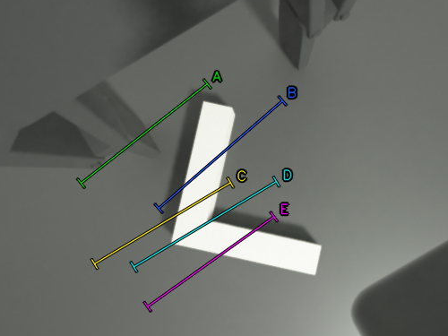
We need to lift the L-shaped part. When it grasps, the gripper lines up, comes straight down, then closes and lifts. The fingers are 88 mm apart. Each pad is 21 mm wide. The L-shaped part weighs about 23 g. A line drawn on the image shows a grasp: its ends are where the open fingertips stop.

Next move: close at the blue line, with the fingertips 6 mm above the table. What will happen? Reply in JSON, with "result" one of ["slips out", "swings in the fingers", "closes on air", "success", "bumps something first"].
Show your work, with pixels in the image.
Open fingertips: [158, 208] and [282, 100]
Way in: clear.
The fingers overlap it by 6 mm from their tips.
Width at the pads: 54 mm
Once gripped, the pads press on it head-on.
Weight: about 23 g
Center of mass: [229, 207], 26 mm horizontally from the middle of where it's gripped
The pads can hold that.
Answer: {"result": "success"}
